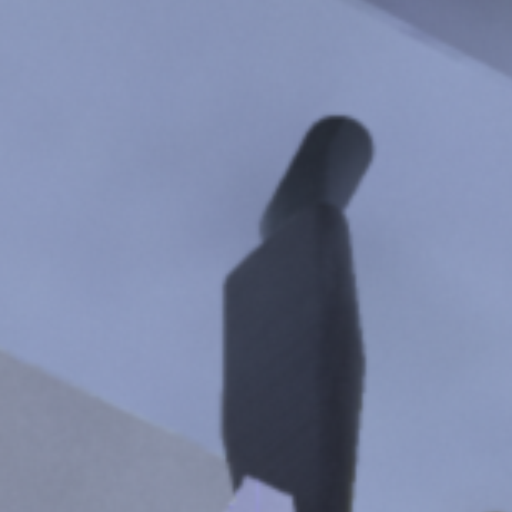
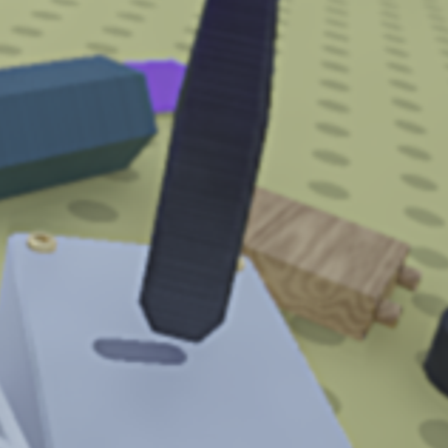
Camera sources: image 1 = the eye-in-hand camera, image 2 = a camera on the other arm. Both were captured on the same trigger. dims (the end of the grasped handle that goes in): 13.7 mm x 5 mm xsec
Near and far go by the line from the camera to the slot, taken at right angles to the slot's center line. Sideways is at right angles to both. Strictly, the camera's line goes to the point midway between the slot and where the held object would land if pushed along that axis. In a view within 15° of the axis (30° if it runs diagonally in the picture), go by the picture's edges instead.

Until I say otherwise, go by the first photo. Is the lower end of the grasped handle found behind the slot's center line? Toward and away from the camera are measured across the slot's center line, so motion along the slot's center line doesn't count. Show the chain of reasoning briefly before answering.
The first photo: leading end at [284, 243], slot at [316, 190]
The second photo: leading end at [176, 334], slot at [140, 351]
Let g be the gap along the axis, d the offset away from the first photo's camera, and s the offset to the right in the first photo
s ≈ -2.3 mm
In the first photo it looks 5.2 mm out along the axis: 0.31 g + 0.95 d + 0.02 s = 5.2
In the second photo it looks 3.7 mm out along the axis: 0.87 g + 0.32 d + 0.39 s = 3.7
Solving: g = 3.7 mm, d = 4.3 mm
Final answer: yes
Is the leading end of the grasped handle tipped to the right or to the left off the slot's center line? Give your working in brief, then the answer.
Leading end at [284, 243]
50 mm back along its center line: [297, 482]
If it were straight, that would be at [256, 466]
The difference has a component of 42.7 px to the right
At about 13.57 px/mm, that's 42.7 / 13.57 = 3.1 mm
Its rear end leans asin(3.1 / 50) = 4° that way, so its leading end points to the left
Final answer: left
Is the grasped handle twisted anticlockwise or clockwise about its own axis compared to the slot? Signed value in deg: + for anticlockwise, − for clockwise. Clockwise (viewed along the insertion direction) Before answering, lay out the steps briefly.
Across its leading end, its midline runs from [252, 271] to [317, 215]
Matched to the slot, that would run from [264, 280] to [305, 206]
So it's rolled about 20° clockwise
Final answer: -20
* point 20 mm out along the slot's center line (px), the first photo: [308, 262]
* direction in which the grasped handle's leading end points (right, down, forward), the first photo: [-0.03, -0.49, 0.87]
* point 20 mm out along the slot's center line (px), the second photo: [168, 233]
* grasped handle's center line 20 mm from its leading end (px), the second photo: [203, 211]
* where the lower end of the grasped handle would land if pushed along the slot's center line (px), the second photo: [170, 356]
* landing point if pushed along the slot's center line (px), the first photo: [286, 230]
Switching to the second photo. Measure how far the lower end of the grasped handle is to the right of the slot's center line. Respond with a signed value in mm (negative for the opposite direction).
4.7
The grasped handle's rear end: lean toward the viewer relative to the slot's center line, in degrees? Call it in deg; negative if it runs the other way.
-3
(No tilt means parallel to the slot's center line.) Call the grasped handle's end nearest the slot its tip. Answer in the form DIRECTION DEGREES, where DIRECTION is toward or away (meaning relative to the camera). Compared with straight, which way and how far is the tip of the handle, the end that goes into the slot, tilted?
toward 3
